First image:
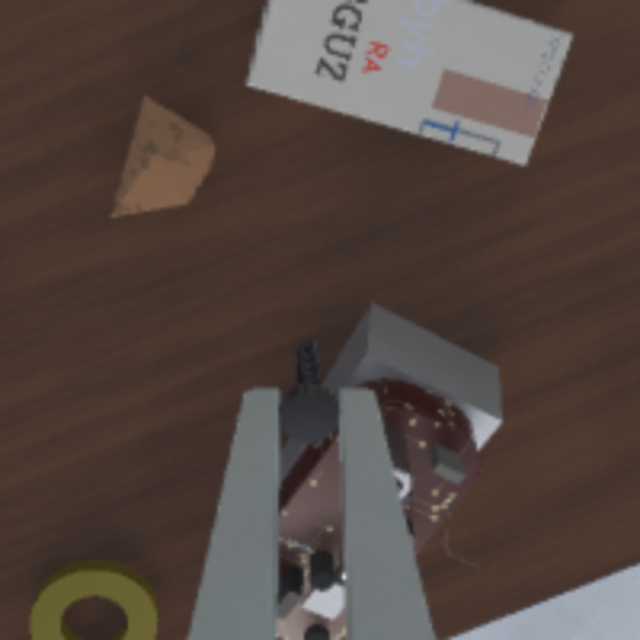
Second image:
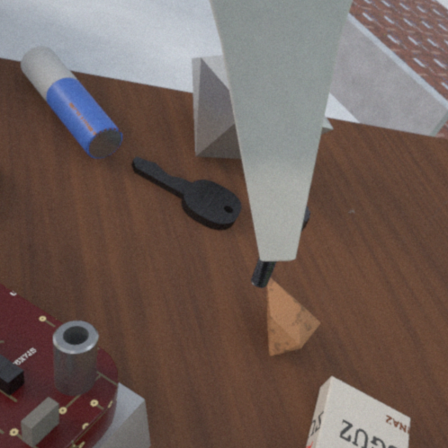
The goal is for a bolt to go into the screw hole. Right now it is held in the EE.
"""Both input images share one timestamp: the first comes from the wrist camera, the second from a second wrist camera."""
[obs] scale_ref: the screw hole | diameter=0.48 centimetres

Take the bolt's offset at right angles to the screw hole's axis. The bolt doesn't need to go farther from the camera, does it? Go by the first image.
Yes, it does.
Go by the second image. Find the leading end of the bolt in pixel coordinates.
(259, 282)
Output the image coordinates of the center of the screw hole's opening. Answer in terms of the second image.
(75, 335)
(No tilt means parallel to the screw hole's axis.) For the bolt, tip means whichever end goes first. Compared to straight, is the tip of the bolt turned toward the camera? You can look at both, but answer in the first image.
No
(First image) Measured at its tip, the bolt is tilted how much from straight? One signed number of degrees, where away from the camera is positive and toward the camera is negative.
+3°
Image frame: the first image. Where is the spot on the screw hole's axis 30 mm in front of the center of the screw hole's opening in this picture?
(403, 604)
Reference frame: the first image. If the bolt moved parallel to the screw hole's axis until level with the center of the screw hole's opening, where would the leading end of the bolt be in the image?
(307, 331)
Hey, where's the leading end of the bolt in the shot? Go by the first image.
(307, 349)
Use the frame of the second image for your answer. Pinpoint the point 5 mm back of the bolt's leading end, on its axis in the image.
(265, 266)
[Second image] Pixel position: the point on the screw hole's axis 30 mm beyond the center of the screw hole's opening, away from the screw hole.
(77, 212)
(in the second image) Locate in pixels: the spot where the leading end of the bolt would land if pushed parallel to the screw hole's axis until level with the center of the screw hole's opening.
(253, 300)
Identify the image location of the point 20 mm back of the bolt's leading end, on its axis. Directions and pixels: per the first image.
(309, 413)
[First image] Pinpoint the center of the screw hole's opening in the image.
(391, 486)
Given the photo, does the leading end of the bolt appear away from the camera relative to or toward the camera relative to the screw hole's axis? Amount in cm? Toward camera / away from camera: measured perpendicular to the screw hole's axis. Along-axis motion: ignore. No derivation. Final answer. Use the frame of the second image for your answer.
away, 1.7 cm
